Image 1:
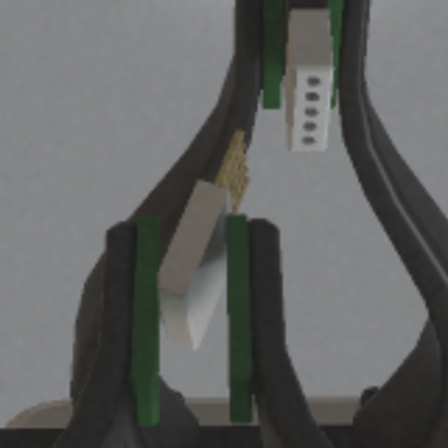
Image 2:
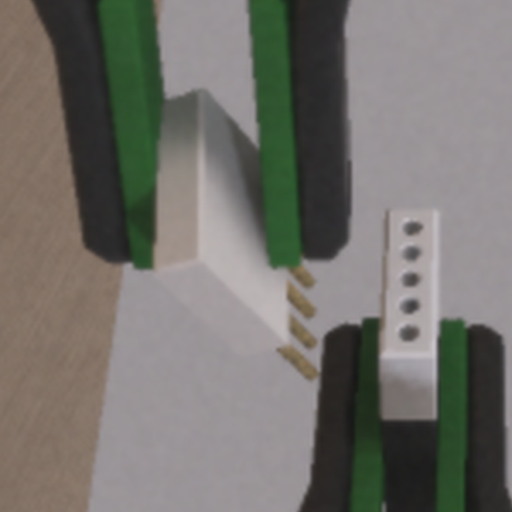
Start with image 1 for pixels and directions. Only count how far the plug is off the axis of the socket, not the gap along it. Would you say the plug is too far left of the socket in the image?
Yes
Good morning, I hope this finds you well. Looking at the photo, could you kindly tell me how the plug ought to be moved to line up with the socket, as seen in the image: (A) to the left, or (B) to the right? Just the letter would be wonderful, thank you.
B
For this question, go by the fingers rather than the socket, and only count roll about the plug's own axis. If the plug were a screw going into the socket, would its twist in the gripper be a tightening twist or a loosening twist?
It would be a loosening twist of 4 degrees.
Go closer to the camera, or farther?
Closer.
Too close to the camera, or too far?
Too far.
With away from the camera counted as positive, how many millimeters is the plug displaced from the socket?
4.4 mm
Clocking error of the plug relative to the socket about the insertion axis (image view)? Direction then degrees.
CCW 3 deg
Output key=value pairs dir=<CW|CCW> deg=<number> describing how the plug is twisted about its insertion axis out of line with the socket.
dir=CCW deg=3
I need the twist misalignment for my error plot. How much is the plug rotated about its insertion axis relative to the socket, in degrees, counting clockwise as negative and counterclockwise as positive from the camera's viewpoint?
3°
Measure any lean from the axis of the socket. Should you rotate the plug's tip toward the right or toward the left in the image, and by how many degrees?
Toward the left, 22°
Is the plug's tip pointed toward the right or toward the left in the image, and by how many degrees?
Toward the right, 22°
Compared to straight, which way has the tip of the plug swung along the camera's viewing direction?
Toward the camera
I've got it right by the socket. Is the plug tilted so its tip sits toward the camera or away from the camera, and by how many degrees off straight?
Tip toward the camera, 8°
